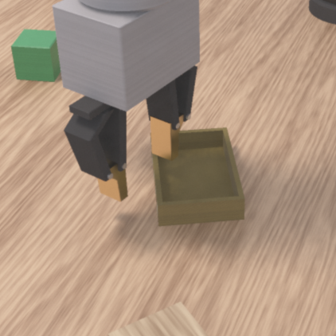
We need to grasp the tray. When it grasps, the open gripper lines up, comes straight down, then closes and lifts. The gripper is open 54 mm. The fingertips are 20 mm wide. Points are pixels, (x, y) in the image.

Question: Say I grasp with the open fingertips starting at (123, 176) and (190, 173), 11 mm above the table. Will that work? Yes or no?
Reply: Yes
